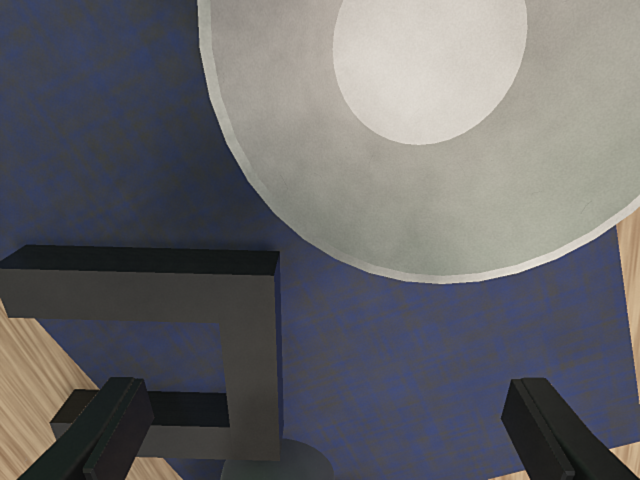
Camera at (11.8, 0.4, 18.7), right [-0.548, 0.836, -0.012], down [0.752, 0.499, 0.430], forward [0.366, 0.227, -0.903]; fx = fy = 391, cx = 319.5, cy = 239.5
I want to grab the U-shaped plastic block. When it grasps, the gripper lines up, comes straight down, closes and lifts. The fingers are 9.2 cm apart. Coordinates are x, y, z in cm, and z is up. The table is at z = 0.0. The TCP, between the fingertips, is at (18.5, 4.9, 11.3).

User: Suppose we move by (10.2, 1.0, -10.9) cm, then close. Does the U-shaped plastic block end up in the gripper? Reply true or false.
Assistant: true

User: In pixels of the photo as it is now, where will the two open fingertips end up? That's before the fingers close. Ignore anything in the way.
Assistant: (171, 363) and (321, 363)

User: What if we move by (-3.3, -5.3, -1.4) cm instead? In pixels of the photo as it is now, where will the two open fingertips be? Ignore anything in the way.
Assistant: (17, 167) and (415, 165)

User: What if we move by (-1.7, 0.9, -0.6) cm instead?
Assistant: (217, 354) and (567, 355)

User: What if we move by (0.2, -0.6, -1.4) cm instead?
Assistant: (146, 356) and (464, 356)

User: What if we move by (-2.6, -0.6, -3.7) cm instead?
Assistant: (211, 248) and (503, 247)

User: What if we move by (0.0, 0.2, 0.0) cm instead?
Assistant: (157, 400) and (510, 401)

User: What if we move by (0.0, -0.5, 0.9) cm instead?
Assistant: (117, 419) and (506, 420)

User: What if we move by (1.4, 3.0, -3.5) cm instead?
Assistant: (247, 379) and (496, 380)
